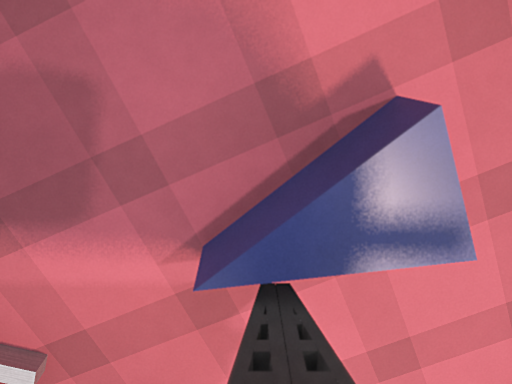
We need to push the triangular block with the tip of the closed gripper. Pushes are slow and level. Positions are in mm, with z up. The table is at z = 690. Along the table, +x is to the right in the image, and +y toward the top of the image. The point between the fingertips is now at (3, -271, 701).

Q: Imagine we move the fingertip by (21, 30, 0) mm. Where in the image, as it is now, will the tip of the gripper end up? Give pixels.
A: (354, 200)

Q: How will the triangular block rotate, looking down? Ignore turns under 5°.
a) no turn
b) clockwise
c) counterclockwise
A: b

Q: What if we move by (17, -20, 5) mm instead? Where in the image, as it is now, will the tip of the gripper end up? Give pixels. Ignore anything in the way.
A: (330, 359)
